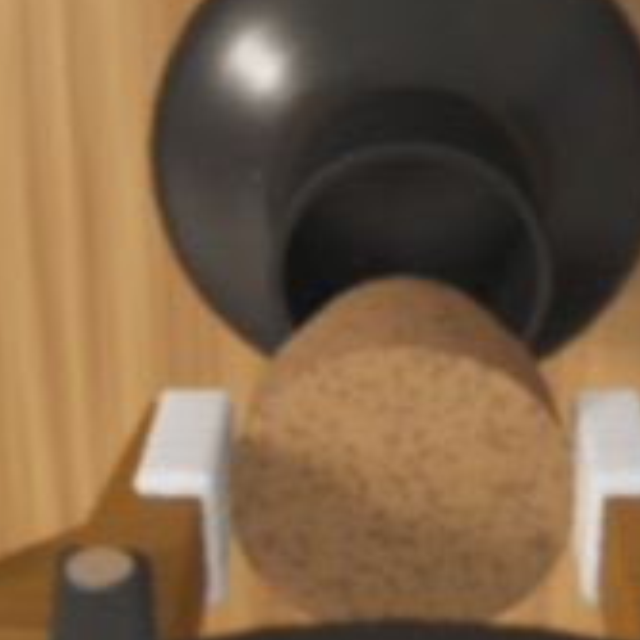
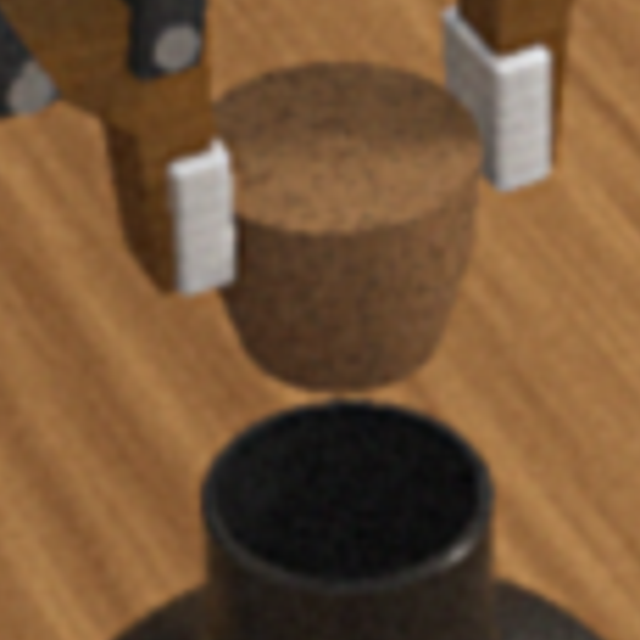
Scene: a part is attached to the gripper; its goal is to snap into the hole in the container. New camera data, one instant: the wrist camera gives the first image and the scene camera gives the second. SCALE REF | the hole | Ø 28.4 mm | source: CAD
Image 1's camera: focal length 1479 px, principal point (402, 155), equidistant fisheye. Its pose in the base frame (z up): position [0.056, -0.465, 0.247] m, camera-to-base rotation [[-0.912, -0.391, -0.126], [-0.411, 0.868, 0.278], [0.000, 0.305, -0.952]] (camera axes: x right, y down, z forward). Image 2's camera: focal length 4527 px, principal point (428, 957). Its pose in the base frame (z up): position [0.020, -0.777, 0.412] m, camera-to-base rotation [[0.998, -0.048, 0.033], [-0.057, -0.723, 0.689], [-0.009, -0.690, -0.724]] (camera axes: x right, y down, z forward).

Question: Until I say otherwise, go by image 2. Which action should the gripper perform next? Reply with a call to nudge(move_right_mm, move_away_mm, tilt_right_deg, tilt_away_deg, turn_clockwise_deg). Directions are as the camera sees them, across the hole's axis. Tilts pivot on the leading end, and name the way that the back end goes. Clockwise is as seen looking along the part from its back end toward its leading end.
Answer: nudge(0.1, -1.9, 0, -2, 0)
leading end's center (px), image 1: (403, 375)
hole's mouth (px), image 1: (410, 280)
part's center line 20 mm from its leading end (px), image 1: (402, 484)
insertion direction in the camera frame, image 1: [0.00, -0.30, 0.95]
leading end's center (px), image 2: (341, 331)
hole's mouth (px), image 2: (347, 491)
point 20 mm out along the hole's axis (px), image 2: (342, 342)
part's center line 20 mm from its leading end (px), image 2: (335, 169)
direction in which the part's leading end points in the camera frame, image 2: [0.02, 0.71, 0.70]
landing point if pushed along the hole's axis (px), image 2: (345, 479)
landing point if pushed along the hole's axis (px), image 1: (403, 295)
